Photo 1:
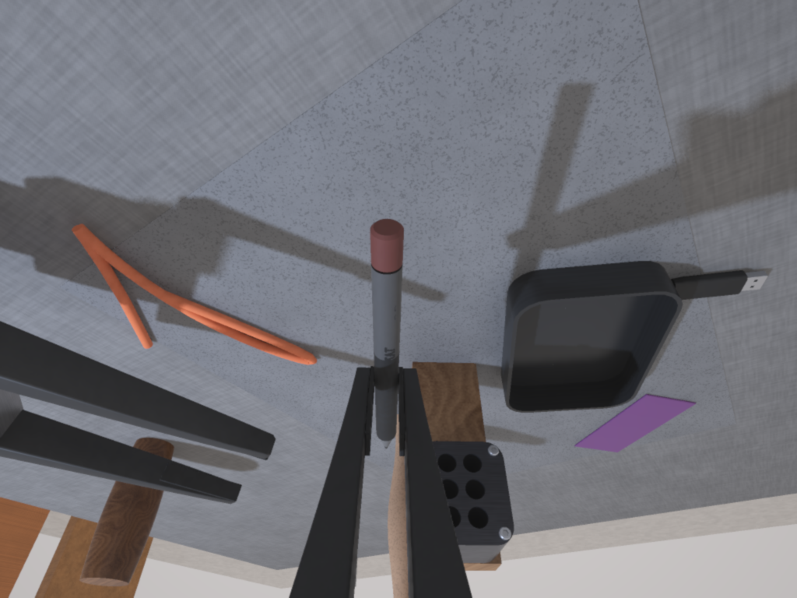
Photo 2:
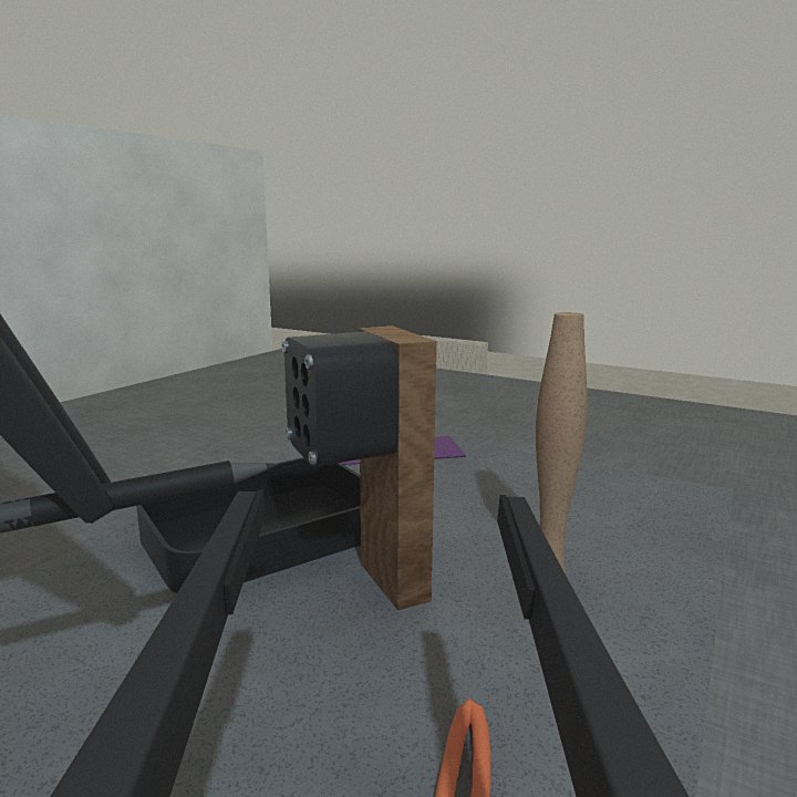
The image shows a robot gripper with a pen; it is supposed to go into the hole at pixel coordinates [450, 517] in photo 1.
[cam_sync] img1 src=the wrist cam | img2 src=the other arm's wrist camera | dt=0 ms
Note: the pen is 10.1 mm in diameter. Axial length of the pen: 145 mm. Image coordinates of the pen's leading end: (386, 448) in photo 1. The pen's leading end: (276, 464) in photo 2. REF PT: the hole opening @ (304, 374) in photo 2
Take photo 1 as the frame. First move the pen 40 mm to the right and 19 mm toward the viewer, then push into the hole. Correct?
Yes. It's already straight, so go ahead.
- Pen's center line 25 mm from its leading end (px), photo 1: (386, 425)
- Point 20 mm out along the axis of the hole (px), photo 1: (455, 504)
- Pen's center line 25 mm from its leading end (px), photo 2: (212, 476)
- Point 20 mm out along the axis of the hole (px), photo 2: (260, 378)
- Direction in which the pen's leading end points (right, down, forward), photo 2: [0.90, -0.15, 0.42]
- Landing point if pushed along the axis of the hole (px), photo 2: (332, 455)
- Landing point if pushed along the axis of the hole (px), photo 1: (385, 465)
